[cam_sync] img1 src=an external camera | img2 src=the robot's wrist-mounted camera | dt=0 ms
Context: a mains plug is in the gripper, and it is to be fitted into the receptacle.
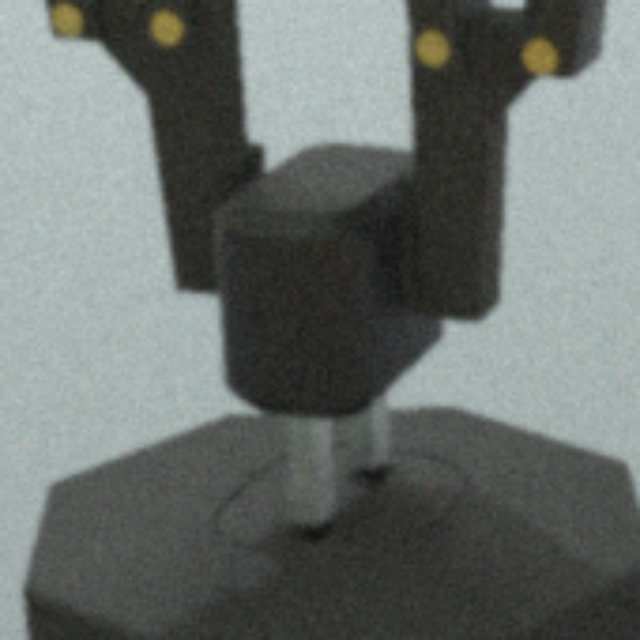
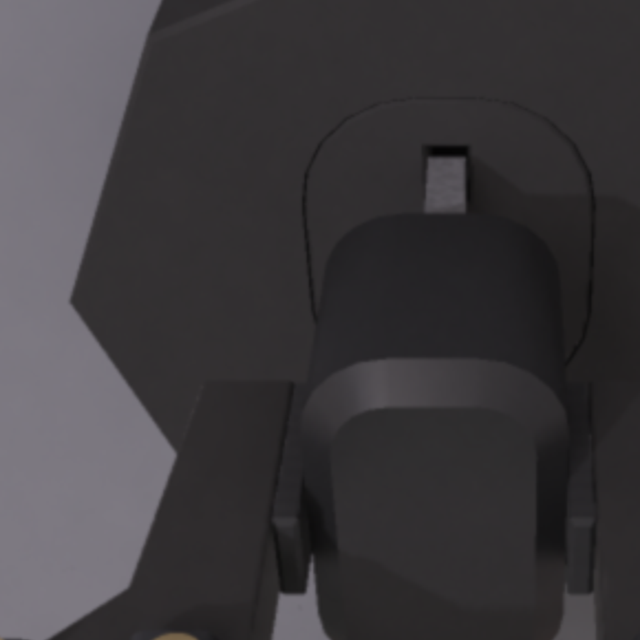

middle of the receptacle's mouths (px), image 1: (342, 500)
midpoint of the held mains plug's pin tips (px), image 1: (342, 489)
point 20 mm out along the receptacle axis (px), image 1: (335, 374)
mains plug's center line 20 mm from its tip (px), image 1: (336, 362)
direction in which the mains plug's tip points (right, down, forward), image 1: [-0.01, 0.89, 0.45]
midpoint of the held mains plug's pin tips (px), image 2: (449, 265)
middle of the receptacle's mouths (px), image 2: (450, 259)
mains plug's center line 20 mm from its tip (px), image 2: (445, 369)
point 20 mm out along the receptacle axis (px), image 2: (444, 362)
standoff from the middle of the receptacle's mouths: 2 mm
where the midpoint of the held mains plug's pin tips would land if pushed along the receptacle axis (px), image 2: (450, 257)
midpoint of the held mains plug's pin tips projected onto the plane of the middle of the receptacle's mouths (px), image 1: (343, 500)

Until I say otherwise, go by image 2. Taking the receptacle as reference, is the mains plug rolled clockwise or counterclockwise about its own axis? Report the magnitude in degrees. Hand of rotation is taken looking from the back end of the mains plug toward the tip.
0 degrees

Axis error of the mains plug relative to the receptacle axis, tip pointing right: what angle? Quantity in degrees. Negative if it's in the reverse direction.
0

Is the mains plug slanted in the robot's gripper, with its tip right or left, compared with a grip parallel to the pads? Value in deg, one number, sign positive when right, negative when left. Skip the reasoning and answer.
0

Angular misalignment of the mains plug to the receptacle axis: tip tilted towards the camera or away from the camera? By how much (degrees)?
0 degrees

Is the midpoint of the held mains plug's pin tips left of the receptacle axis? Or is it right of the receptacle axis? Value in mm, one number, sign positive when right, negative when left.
0
